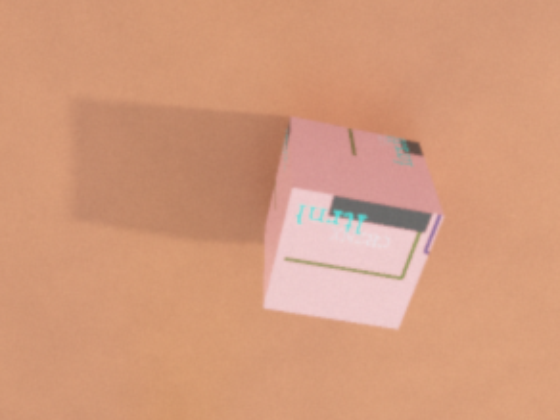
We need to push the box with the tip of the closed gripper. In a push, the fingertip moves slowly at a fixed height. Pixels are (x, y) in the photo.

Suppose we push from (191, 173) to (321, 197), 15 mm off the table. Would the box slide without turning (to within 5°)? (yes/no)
yes
